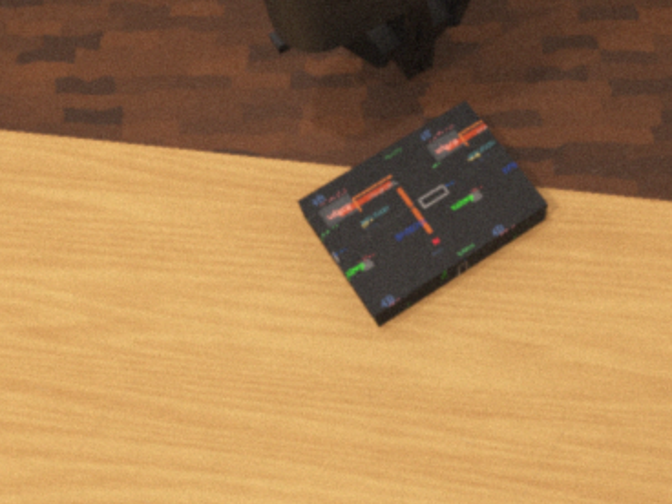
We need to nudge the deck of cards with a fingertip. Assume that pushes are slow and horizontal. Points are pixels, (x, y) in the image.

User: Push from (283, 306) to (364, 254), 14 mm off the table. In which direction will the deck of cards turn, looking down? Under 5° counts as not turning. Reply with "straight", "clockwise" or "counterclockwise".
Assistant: straight
